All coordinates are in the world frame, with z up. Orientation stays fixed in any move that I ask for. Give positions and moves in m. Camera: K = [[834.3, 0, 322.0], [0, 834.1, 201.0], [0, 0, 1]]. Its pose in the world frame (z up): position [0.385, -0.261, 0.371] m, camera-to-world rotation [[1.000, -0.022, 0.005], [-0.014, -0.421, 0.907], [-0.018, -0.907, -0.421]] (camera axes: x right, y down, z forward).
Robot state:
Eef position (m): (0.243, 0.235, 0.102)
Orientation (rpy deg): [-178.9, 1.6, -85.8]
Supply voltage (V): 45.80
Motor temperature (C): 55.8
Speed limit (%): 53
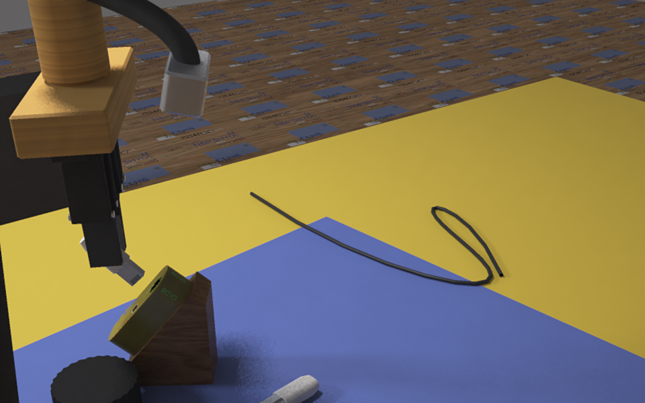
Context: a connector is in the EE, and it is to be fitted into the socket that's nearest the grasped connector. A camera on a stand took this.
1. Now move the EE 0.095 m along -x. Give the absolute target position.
(0.148, 0.235, 0.102)
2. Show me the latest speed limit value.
53%
